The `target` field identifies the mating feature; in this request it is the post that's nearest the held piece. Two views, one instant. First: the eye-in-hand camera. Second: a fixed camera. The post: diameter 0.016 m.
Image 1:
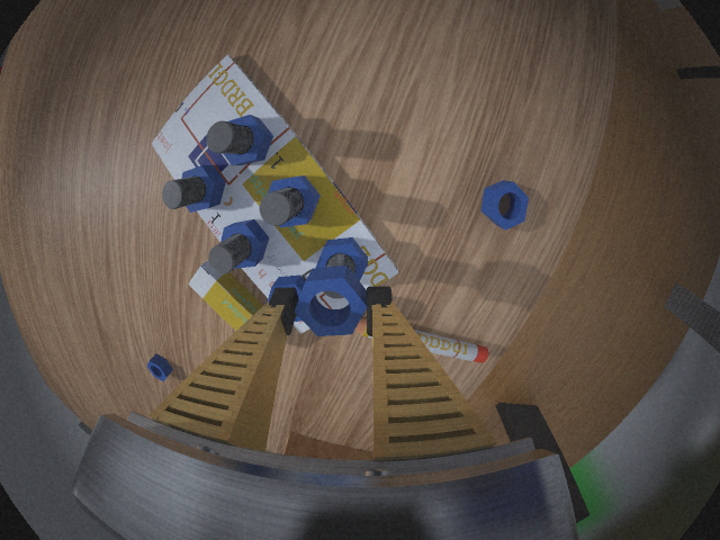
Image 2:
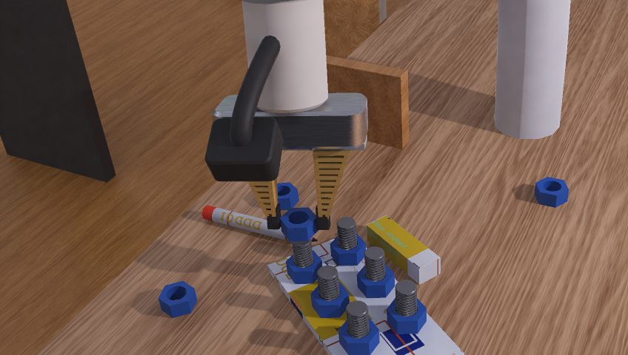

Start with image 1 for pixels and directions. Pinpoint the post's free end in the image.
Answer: (336, 284)
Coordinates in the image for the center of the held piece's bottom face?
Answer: (333, 293)
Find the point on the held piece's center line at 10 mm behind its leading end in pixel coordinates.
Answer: (330, 304)
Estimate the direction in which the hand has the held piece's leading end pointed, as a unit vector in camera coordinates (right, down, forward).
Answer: [0.03, -0.38, 0.93]
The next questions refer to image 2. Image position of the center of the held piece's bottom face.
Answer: (300, 231)
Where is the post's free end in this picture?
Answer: (301, 239)
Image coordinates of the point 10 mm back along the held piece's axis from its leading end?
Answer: (298, 221)
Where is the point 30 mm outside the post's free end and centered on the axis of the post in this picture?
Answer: (297, 209)
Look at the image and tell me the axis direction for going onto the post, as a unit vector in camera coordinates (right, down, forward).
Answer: [0.09, 0.82, 0.57]
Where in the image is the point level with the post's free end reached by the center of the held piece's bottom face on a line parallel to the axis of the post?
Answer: (301, 239)
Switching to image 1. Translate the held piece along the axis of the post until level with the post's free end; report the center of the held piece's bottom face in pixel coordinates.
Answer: (336, 284)
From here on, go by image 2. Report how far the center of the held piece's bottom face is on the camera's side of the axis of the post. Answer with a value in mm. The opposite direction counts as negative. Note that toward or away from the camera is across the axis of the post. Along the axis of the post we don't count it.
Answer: 0.0
